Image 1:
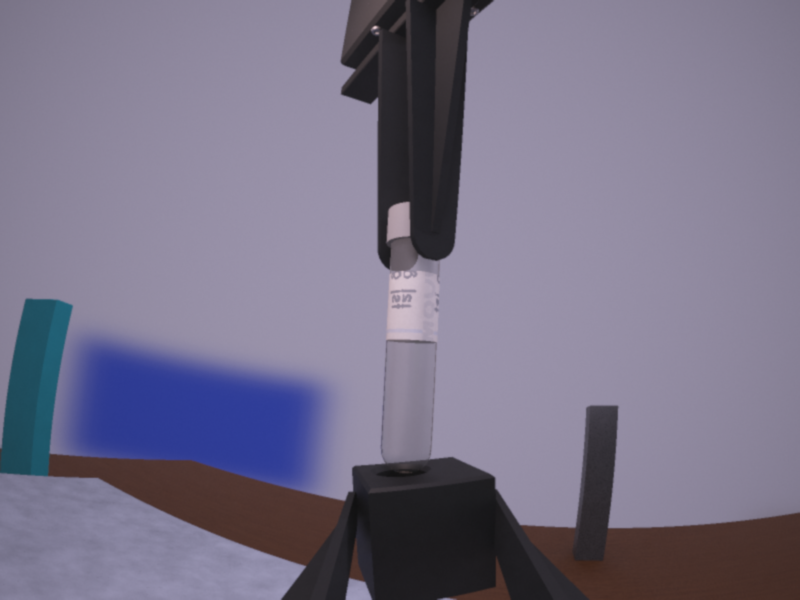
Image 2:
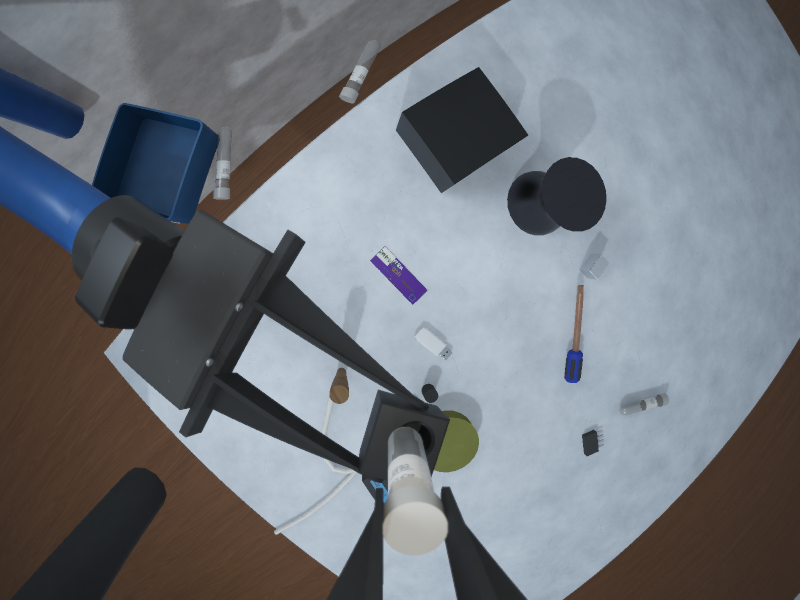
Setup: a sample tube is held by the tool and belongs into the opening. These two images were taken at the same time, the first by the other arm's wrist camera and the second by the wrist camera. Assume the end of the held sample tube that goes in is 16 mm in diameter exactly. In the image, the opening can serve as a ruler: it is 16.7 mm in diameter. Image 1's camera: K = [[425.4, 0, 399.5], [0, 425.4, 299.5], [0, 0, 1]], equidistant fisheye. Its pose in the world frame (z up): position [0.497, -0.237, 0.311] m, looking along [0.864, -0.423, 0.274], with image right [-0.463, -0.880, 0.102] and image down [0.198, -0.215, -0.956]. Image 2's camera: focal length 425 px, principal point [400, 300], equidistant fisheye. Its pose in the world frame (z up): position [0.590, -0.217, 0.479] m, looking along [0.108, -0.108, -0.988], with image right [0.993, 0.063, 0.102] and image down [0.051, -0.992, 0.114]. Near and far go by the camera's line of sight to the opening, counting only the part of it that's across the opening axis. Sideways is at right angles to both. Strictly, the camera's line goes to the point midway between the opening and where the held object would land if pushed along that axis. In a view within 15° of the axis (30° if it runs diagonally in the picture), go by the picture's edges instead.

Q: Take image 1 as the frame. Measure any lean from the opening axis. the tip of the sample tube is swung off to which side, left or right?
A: left
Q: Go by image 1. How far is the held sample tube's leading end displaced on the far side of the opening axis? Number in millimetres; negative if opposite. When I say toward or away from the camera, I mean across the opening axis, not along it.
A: -5.0
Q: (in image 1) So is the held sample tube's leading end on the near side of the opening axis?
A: yes
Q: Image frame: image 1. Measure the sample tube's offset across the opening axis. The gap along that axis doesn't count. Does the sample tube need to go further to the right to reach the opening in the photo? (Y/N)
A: N
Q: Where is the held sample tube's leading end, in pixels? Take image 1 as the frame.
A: [404, 472]
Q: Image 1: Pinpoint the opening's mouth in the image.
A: [400, 470]
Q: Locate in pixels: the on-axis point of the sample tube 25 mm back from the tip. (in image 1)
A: [408, 394]
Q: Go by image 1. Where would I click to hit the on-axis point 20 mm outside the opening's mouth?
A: [398, 410]
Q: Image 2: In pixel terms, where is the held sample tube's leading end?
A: [404, 438]
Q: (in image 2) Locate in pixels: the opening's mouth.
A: [414, 440]
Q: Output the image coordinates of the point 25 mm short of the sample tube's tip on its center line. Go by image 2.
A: [406, 457]
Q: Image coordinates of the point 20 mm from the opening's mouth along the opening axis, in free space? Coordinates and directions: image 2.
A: [420, 452]
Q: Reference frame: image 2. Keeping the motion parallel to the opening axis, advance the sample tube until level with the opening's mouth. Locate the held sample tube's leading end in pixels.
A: [404, 438]
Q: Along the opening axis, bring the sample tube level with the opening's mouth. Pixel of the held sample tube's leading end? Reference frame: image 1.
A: [404, 473]
